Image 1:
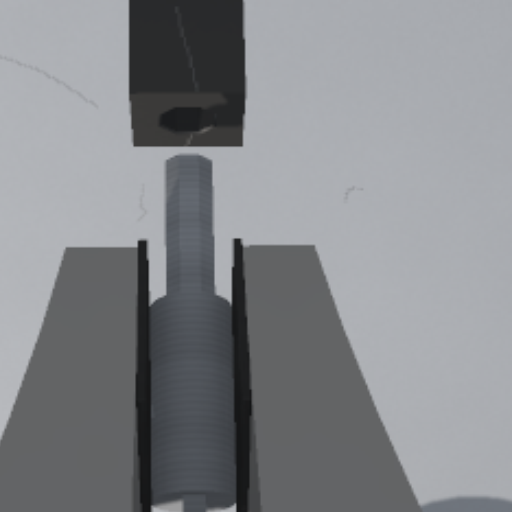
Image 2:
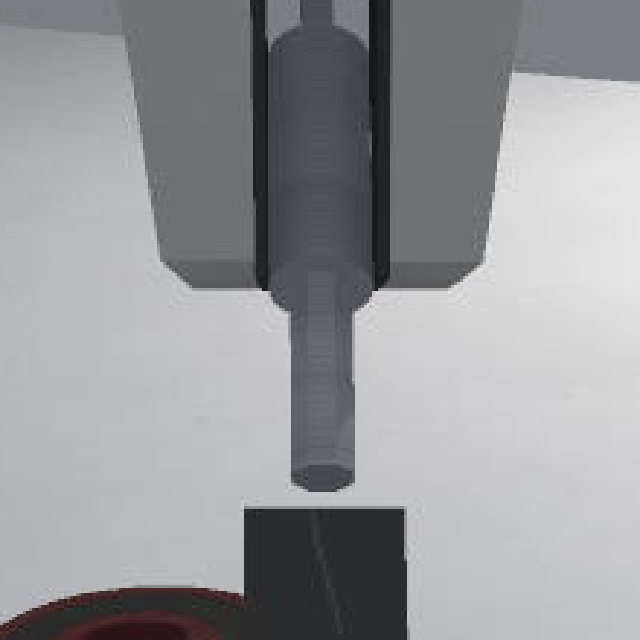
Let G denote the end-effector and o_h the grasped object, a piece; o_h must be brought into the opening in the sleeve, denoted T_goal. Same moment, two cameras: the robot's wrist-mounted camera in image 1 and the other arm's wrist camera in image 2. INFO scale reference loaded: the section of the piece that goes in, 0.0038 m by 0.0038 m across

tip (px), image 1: (188, 164)
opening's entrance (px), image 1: (187, 120)
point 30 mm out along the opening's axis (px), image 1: (193, 481)
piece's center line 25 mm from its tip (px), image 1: (193, 466)
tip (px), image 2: (323, 478)
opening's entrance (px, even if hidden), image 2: (324, 539)
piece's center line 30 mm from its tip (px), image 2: (317, 29)
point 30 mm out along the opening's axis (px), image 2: (318, 84)
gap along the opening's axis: 3.9 mm
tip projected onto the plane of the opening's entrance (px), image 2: (324, 539)
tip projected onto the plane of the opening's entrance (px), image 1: (187, 120)
